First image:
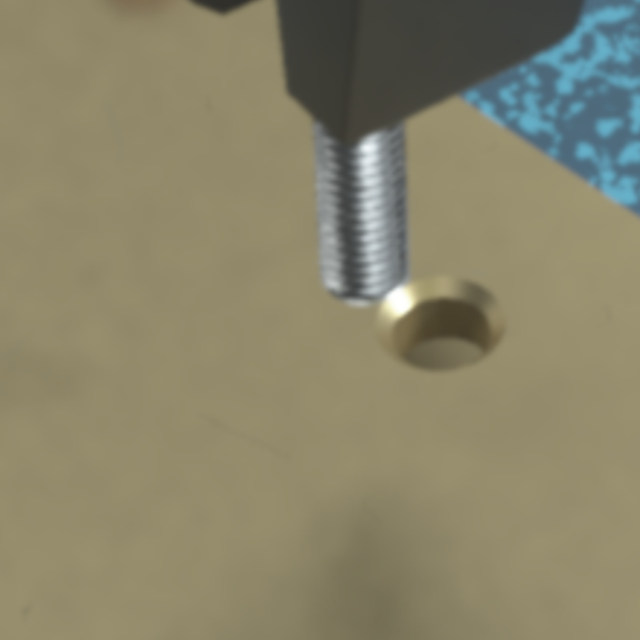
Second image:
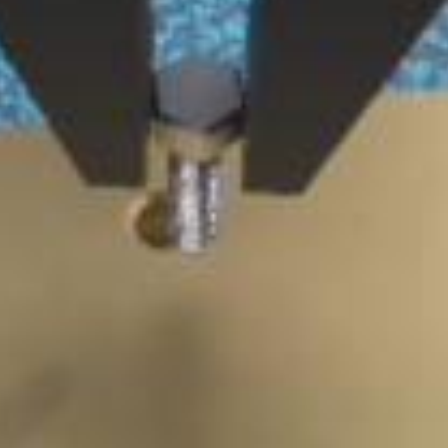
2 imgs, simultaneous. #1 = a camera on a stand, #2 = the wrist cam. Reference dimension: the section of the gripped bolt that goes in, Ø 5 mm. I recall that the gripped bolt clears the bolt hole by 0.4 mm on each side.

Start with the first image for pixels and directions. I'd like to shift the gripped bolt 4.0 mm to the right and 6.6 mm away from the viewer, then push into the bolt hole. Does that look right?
Not yet. Swing the gripped bolt's rear end 2.3 degrees toward the viewer, pivoting on its leading end. Then make that move, and guide it straight in.
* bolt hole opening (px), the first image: (440, 323)
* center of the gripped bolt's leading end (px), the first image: (365, 277)
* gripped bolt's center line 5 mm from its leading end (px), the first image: (362, 211)
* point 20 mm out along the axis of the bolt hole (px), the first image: (423, 75)
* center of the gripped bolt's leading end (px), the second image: (192, 234)
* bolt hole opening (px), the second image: (160, 221)
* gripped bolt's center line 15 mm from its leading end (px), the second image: (195, 153)
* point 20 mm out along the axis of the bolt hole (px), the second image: (162, 128)
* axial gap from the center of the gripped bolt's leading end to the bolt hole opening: 11.3 mm
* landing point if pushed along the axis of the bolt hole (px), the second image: (188, 280)
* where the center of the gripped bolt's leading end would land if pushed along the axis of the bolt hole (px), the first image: (377, 414)
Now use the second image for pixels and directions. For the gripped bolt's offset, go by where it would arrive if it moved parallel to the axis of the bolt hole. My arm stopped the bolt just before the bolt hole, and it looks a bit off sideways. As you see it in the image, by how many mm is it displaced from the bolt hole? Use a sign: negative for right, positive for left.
-3.5 mm
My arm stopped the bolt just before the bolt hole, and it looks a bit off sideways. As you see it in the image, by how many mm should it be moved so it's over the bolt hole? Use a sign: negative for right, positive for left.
+3.5 mm
